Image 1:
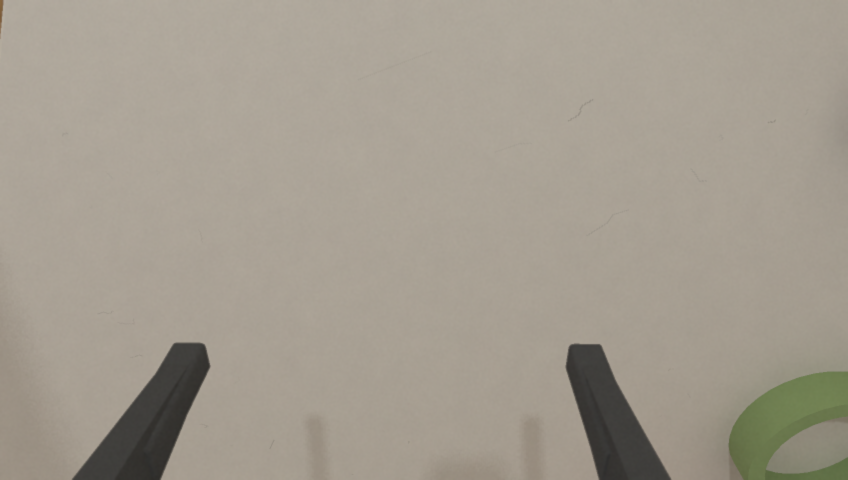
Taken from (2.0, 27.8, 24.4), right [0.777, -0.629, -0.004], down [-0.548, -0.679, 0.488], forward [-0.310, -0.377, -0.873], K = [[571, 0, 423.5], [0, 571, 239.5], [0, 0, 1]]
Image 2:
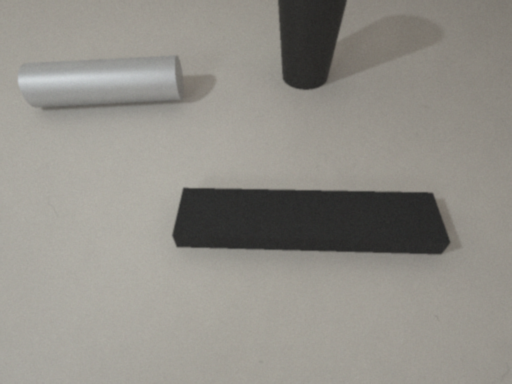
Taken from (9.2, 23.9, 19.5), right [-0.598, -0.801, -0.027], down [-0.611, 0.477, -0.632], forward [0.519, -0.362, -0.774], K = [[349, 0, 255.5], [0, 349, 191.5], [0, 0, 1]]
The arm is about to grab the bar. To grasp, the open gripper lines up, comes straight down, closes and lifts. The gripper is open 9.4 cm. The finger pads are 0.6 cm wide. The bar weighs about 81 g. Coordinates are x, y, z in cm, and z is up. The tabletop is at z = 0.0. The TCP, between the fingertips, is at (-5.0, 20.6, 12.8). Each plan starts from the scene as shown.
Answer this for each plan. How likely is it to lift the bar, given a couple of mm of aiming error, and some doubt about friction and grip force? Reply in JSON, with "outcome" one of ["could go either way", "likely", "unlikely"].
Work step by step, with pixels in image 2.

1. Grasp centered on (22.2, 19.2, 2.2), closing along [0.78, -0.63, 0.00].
Open fingertips: (187, 273) and (208, 151)
Their height above the table: 2.2 cm
Way in: clear.
Between the pads: nothing. They close 0.7 cm short of it.
Answer: {"outcome": "unlikely"}

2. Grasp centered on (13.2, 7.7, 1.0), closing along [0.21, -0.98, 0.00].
Open fingertips: (393, 266) and (457, 174)
Their height above the table: 1.0 cm
Way in: clear.
The fingers overlap it by 0.5 cm from their tips.
They meet a corner or a slope.
That's too steep for friction to hold.
Answer: {"outcome": "unlikely"}
